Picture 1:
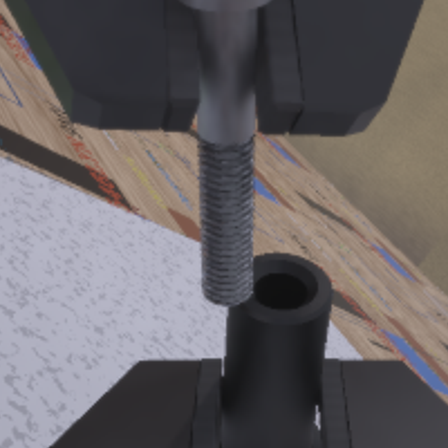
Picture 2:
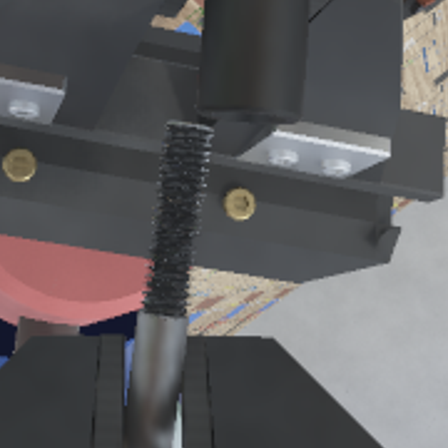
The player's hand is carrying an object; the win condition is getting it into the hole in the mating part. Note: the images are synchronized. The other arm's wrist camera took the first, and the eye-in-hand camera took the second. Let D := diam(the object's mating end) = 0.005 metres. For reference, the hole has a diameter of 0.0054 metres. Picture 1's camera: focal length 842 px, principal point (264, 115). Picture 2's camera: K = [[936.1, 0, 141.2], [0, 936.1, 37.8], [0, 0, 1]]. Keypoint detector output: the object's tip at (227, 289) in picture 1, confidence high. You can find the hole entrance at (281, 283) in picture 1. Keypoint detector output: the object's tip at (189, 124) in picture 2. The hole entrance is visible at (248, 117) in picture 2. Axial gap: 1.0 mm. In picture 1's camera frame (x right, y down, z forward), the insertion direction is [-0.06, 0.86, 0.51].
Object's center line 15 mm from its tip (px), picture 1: (226, 159)
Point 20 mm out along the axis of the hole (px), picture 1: (298, 107)
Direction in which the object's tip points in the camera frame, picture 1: [-0.02, 0.85, 0.52]
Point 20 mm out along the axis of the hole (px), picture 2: (233, 333)
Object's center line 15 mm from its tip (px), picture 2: (168, 281)
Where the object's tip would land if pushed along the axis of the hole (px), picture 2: (190, 114)
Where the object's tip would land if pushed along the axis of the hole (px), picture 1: (226, 297)

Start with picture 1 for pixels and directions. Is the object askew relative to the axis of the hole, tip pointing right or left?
Right

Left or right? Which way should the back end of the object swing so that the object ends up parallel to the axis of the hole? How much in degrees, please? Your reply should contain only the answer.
3° right

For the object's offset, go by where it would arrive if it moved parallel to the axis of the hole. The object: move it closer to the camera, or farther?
Farther

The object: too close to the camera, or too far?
Too close

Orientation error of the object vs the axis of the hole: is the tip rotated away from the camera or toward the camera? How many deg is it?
1° away

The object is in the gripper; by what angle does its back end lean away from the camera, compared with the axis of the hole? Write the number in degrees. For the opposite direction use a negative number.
-1

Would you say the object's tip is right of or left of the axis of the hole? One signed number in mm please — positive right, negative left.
-5.2

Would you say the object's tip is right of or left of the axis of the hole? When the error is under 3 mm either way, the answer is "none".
Left

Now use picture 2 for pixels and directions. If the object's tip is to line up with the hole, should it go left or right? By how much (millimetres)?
5.7 mm right
